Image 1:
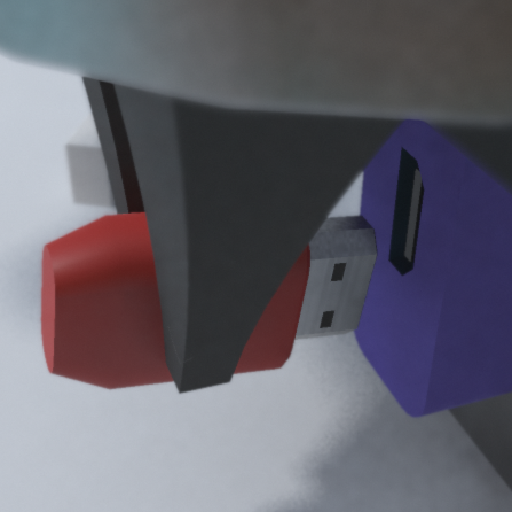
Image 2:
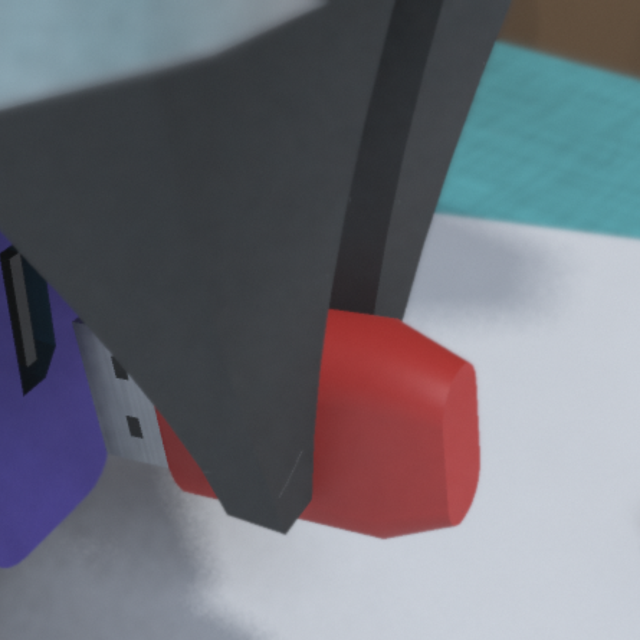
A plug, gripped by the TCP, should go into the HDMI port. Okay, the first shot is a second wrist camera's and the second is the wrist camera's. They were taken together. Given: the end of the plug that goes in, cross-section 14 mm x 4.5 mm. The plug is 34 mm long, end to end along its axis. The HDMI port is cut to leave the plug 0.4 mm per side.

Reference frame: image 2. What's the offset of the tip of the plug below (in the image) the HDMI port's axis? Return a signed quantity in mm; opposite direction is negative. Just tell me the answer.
3.3

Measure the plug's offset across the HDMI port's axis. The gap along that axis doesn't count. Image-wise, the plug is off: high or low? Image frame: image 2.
Low

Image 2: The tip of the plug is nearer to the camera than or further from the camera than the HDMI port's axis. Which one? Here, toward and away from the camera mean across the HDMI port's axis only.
further

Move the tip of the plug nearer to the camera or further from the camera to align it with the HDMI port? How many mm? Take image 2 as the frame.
nearer, 5.0 mm

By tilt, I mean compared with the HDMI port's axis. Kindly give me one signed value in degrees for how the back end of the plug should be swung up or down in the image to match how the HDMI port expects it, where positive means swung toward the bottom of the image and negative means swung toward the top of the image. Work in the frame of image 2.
+6.4°

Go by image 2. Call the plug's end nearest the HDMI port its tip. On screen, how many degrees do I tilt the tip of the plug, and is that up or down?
6.4°, up

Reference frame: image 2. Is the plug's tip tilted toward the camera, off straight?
No.

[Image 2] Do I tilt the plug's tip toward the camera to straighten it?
Yes.

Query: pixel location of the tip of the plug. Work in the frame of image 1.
(359, 280)

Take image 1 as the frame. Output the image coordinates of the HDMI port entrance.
(406, 217)

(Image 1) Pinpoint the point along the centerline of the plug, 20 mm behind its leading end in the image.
(185, 297)

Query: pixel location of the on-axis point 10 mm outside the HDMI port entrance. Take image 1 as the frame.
(321, 236)

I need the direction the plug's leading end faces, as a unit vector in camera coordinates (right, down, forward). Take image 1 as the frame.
[0.95, -0.08, 0.29]

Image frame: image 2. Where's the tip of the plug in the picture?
(102, 376)

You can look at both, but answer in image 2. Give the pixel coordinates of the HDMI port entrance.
(30, 313)

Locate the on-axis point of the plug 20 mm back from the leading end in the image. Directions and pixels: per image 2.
(298, 414)

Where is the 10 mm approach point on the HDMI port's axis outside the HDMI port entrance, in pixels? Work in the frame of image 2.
(126, 344)

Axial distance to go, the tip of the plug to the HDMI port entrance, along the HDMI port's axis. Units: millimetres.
5.9 mm

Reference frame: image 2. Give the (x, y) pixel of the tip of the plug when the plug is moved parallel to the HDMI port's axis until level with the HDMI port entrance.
(49, 359)

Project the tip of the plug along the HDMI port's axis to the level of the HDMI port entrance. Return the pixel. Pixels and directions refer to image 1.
(407, 269)

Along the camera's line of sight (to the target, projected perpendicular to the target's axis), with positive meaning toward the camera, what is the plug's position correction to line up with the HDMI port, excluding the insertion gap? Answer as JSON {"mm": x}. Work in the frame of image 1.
{"mm": 2.5}

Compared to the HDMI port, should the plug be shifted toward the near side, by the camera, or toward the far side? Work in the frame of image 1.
Toward the near side, 2.5 mm.
